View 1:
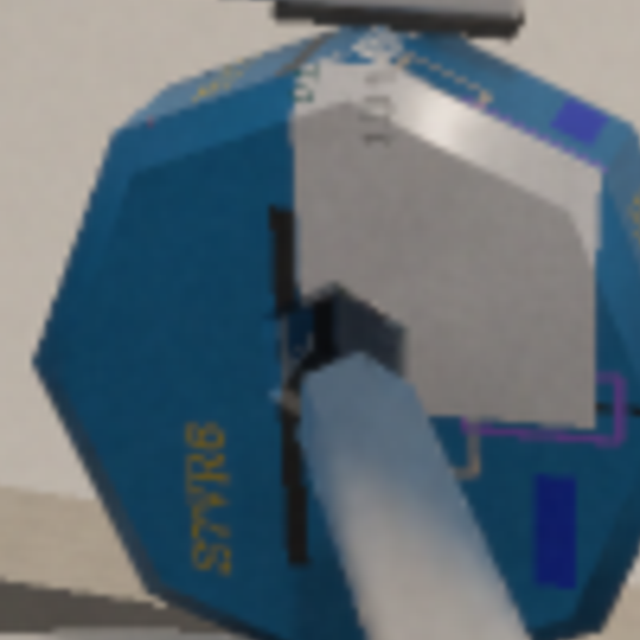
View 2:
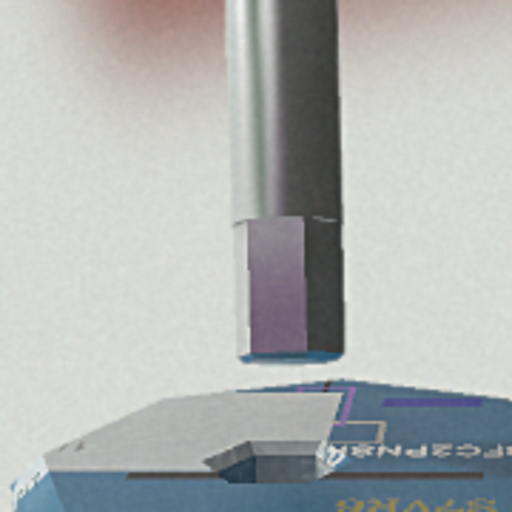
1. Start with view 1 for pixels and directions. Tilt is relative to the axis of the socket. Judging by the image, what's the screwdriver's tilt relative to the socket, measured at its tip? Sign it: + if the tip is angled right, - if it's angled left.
-19°
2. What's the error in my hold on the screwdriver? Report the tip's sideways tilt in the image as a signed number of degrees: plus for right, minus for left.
-19°
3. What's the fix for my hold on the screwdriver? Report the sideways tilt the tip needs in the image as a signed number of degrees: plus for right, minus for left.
19°
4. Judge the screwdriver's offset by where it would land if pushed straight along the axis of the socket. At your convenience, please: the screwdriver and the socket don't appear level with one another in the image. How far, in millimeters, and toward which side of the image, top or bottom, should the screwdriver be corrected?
Toward the top, 1 mm
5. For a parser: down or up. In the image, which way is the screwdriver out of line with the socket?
down
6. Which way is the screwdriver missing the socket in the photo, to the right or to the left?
It's missing it to the right.
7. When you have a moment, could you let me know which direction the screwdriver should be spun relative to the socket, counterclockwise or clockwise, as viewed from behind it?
Counterclockwise
